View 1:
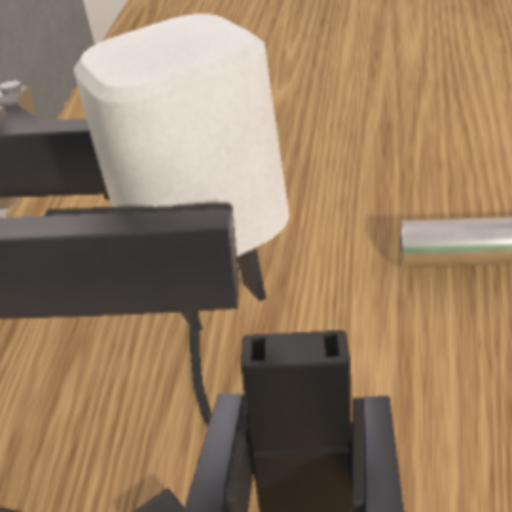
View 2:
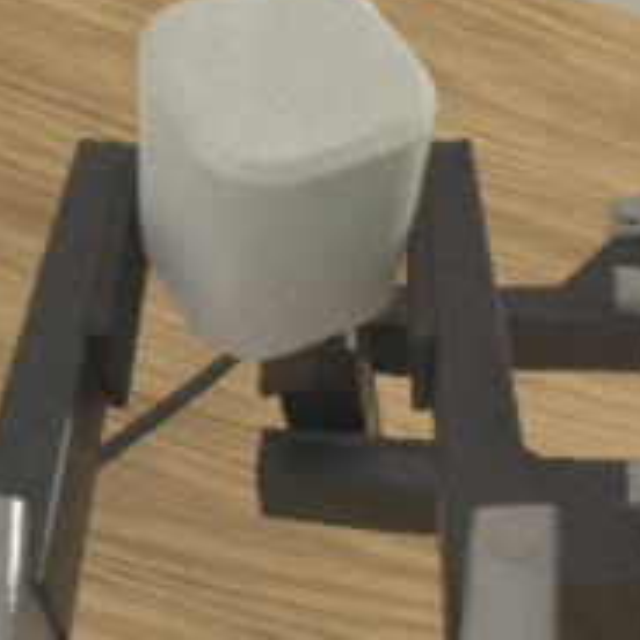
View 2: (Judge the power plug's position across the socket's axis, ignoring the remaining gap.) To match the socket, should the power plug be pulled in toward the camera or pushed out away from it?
Pushed out
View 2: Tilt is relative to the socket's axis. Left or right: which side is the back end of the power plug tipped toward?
Right
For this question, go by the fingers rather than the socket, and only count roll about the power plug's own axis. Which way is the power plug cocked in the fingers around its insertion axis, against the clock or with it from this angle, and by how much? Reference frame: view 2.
Against the clock, 30°
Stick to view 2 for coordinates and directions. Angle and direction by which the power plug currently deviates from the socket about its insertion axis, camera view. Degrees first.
29° counterclockwise
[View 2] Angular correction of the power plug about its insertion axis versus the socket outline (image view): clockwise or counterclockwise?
clockwise
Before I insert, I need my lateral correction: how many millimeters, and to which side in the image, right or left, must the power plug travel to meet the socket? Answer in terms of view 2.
7.4 mm, right
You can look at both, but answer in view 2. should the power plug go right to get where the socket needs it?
yes
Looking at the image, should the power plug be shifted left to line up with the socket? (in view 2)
No
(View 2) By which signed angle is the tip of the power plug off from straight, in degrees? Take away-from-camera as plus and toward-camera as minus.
+7°
